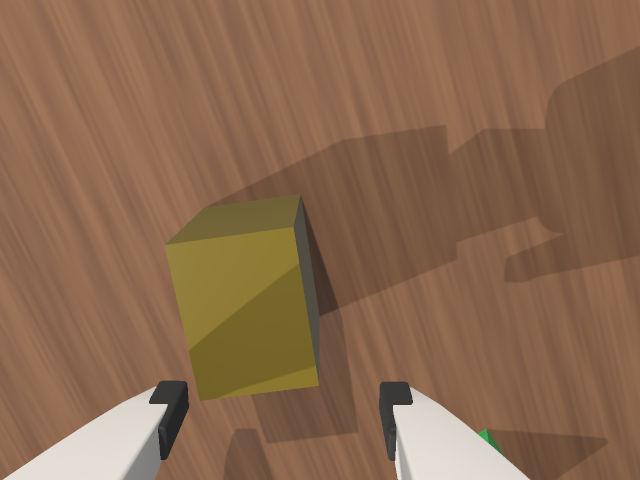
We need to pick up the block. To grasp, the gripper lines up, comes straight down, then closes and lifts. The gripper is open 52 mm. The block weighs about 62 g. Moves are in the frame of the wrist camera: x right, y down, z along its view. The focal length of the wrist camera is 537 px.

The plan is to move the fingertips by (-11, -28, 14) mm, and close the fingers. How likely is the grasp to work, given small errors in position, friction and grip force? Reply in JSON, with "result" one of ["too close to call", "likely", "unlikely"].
{"result": "likely"}

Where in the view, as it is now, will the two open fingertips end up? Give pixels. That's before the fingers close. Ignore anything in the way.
(163, 288) and (337, 289)

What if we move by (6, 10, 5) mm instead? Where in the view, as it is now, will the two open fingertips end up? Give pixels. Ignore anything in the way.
(215, 423) and (399, 424)

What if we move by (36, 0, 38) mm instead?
(319, 362) and (471, 363)
